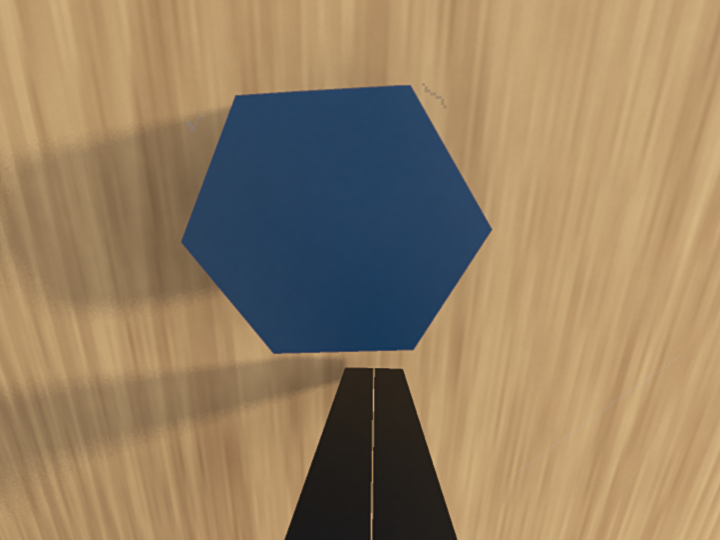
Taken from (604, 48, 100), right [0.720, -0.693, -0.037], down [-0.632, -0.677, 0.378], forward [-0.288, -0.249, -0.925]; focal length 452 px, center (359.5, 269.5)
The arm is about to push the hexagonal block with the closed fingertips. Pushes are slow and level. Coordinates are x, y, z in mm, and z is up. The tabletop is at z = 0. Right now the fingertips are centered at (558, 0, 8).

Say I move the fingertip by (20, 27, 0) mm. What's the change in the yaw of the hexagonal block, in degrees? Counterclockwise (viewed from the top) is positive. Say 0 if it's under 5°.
0

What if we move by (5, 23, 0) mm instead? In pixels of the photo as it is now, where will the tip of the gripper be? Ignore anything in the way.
(320, 299)
